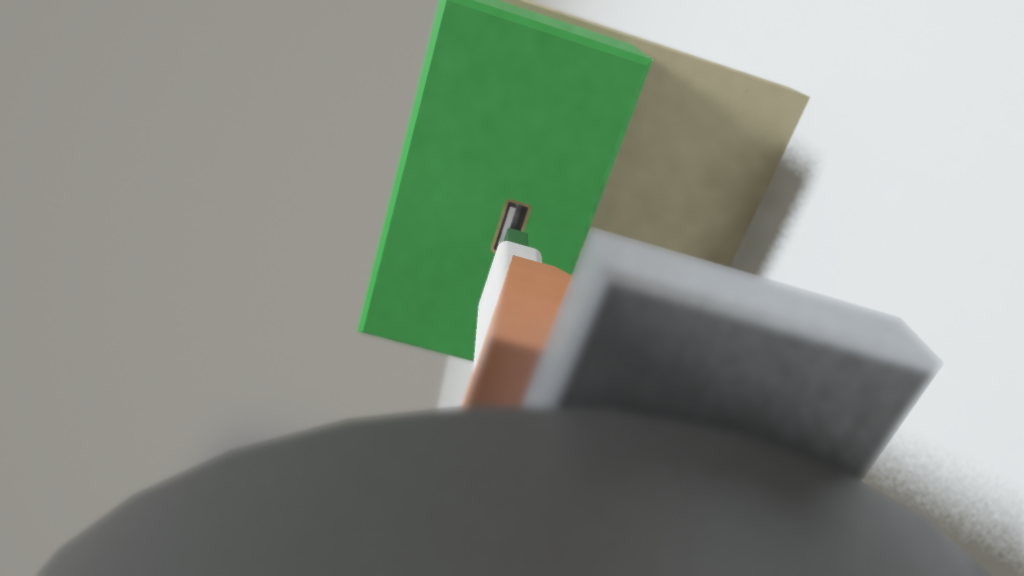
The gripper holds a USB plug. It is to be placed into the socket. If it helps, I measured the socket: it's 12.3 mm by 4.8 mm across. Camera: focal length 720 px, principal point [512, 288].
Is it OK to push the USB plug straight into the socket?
No. Tilt the USB plug's rear end 2° to the near side, pivoting on its tip. Shift the USB plug 1 mm to the near side. Then push it straight in.
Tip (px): [509, 254]
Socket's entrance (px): [510, 228]
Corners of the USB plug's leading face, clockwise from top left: [507, 227], [528, 232], [511, 281], [491, 276]
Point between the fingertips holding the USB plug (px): [512, 319]
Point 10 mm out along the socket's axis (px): [511, 244]
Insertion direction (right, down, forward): [-0.01, -0.42, 0.91]
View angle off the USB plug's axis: 25°
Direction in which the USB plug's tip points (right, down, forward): [0.00, -0.46, 0.89]
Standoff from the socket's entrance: 14 mm
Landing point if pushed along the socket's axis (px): [509, 231]
